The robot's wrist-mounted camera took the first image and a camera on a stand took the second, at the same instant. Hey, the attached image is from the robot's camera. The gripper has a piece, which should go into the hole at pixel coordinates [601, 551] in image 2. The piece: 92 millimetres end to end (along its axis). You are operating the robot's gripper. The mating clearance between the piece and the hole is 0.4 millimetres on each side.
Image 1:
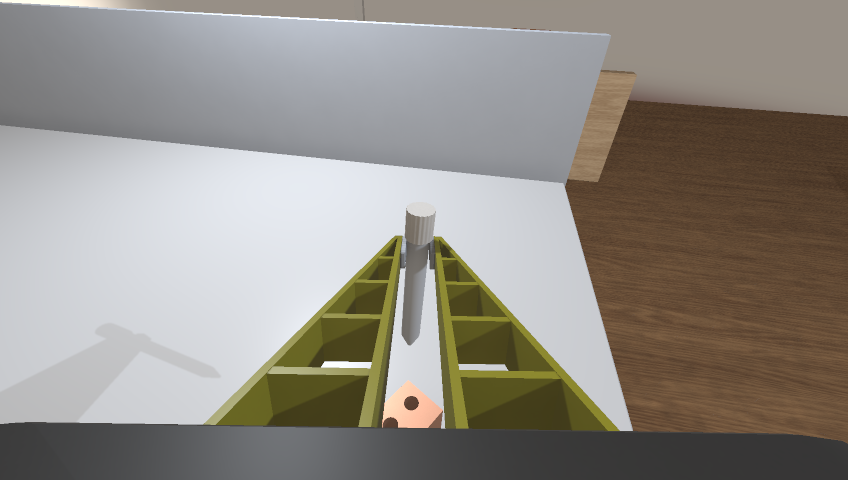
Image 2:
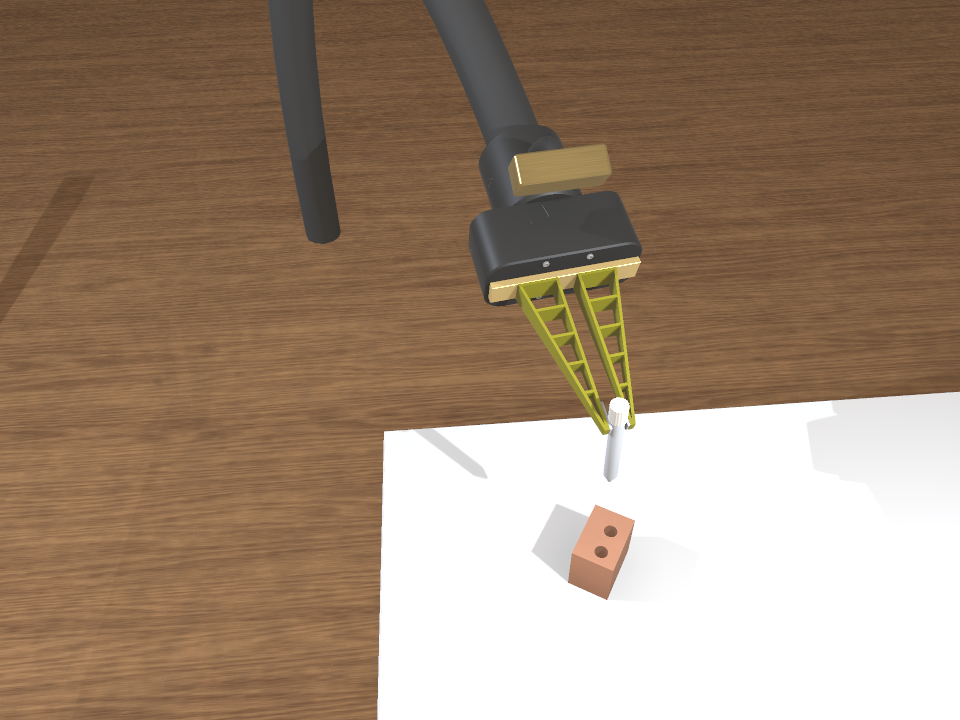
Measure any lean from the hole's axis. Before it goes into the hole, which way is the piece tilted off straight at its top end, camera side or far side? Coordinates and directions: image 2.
Camera side
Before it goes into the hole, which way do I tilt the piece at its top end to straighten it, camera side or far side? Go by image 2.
Far side
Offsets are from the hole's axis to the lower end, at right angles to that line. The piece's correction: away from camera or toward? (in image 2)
Toward the camera.
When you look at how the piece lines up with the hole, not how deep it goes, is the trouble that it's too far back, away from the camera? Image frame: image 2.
Yes
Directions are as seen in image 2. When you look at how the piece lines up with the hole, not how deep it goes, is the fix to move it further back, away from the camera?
No
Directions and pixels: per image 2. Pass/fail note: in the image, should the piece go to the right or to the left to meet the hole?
To the right
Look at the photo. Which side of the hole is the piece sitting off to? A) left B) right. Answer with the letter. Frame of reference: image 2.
A
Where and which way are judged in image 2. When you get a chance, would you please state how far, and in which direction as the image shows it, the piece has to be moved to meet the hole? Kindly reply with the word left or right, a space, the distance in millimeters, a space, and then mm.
right 3.6 mm
